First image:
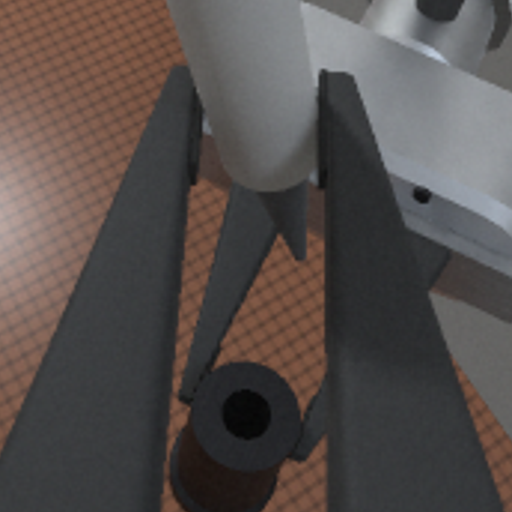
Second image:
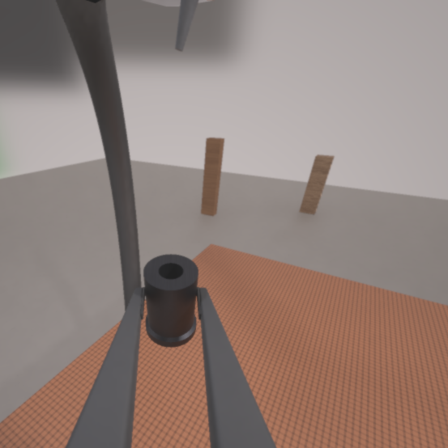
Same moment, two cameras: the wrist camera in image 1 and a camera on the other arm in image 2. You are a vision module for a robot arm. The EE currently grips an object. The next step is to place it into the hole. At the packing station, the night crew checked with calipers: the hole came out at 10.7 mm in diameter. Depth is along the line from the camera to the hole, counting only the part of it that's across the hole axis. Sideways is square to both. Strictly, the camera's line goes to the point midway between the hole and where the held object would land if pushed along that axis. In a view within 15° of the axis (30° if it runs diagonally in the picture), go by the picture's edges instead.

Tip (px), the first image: (300, 257)
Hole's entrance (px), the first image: (246, 414)
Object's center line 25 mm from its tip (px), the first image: (279, 174)
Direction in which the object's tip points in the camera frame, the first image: [0.15, 0.57, 0.81]
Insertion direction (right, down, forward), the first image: [-0.16, 0.61, 0.78]
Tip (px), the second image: (178, 49)
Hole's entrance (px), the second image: (170, 270)
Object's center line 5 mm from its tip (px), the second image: (184, 21)
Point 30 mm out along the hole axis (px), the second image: (170, 204)
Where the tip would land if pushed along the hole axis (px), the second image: (175, 269)
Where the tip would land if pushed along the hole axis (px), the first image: (236, 414)
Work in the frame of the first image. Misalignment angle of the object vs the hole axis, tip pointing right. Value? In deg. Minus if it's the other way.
16
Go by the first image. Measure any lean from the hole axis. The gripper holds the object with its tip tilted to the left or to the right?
The tip is tilted to the right.
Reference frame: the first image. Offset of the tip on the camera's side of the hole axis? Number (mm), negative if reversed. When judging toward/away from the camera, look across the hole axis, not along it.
0.9
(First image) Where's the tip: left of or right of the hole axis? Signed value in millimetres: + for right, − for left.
-1.9
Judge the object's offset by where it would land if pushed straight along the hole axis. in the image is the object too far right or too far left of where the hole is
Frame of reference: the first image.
too far left
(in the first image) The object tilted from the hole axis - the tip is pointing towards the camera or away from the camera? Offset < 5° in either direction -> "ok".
Away
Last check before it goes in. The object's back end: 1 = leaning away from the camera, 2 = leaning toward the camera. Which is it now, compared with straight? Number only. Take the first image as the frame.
2
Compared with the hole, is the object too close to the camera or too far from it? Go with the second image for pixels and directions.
Too far
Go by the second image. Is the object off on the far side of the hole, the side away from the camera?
Yes
